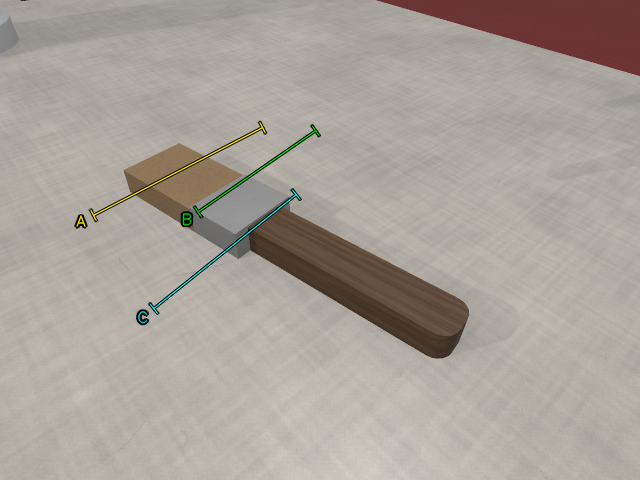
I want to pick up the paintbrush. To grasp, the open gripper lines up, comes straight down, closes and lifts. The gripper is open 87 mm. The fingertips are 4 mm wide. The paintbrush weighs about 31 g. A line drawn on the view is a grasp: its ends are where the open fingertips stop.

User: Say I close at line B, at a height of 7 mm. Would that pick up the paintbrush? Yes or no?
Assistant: No
